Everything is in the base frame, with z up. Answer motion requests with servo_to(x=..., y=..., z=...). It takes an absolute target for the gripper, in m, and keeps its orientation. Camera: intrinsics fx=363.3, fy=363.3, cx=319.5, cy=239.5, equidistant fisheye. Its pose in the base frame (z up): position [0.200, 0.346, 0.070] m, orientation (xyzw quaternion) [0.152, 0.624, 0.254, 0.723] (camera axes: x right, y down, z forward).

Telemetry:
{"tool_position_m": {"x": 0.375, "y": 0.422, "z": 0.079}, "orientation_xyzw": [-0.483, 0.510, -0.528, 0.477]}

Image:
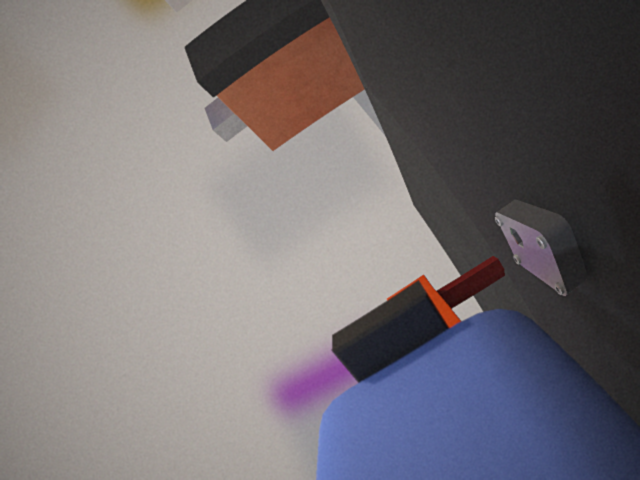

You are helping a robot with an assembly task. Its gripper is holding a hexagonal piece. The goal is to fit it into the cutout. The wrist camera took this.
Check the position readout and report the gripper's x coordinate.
0.375
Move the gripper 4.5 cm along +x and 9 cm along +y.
servo_to(x=0.420, y=0.512, z=0.079)
